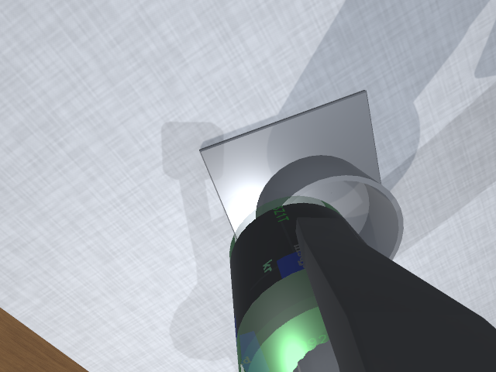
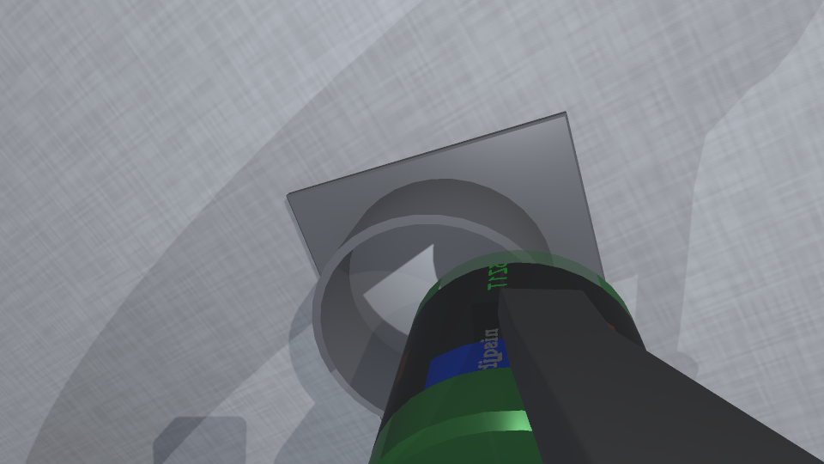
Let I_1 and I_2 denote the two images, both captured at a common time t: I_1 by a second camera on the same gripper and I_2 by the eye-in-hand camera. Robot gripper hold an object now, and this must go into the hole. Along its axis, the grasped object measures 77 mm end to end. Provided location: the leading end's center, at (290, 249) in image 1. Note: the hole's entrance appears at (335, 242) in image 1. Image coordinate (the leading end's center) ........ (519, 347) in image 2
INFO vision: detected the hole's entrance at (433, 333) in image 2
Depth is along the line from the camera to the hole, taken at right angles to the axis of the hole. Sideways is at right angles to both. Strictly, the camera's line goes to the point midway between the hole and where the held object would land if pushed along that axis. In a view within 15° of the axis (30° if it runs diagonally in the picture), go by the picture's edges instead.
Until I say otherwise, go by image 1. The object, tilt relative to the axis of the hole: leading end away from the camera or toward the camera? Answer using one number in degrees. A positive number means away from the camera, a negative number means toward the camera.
0
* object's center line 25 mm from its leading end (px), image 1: (303, 282)
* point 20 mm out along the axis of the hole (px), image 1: (351, 265)
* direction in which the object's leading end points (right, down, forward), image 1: [-0.11, -0.38, 0.92]
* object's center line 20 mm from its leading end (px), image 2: (521, 393)
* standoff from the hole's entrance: 3 mm
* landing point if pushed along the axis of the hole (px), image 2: (519, 340)
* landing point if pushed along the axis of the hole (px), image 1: (288, 246)
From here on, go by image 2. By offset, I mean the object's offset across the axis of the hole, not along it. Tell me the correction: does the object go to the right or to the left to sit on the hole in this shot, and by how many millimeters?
To the left, 25 millimeters
